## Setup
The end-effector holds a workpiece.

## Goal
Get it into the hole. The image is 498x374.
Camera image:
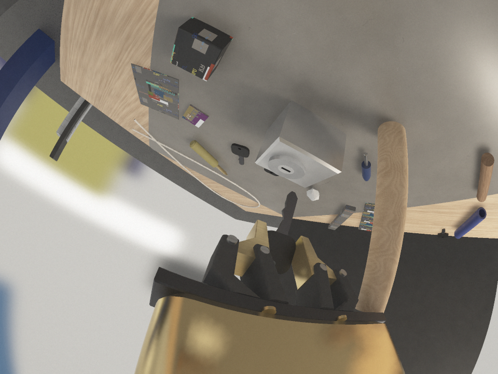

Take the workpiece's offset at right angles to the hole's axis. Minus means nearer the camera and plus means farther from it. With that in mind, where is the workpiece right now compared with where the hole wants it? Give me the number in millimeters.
-30.5 mm
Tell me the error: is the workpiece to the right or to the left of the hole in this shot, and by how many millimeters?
To the right, 9.2 millimeters
